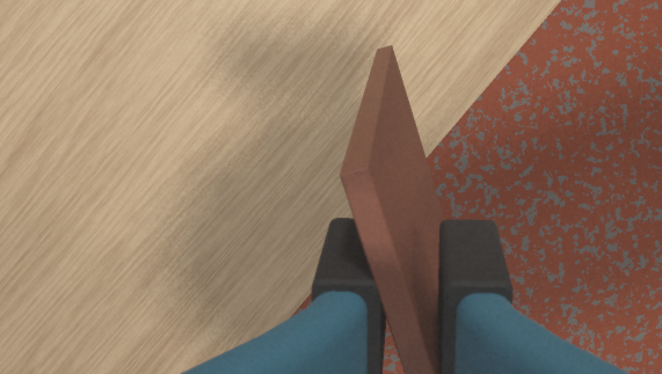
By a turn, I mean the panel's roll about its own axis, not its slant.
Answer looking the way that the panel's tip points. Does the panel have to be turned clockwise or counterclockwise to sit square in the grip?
Clockwise
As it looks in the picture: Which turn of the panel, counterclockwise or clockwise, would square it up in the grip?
Clockwise
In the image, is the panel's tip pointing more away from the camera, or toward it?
Away
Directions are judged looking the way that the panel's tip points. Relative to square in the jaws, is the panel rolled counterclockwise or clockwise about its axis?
Counterclockwise
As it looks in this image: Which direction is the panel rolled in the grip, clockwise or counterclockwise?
Counterclockwise
